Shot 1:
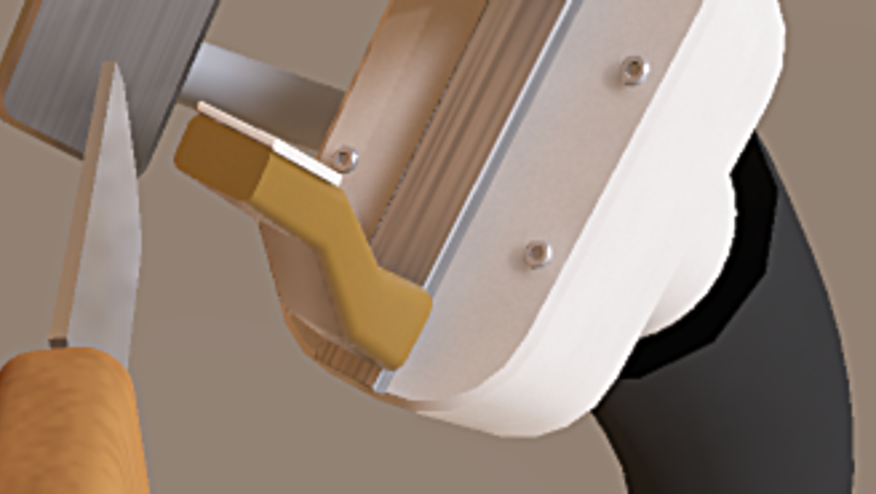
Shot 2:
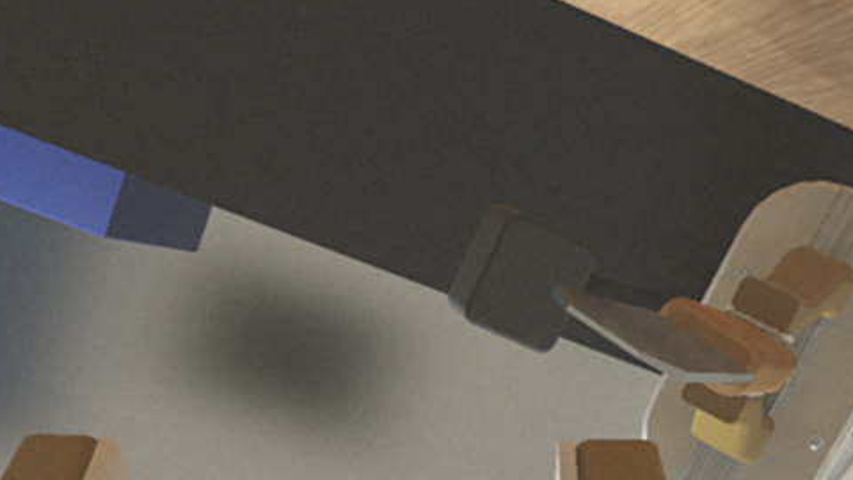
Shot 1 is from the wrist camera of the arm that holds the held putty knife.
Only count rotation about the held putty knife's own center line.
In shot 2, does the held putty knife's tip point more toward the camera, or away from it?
Toward
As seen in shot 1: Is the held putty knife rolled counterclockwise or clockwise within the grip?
Counterclockwise
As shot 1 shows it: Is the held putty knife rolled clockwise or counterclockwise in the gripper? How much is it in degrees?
Counterclockwise, 6°
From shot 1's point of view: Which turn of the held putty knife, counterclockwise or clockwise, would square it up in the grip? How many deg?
Clockwise, 6°
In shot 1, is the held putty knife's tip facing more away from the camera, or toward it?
Away
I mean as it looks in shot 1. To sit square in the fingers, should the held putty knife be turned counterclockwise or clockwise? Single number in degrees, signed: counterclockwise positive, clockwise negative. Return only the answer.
-6
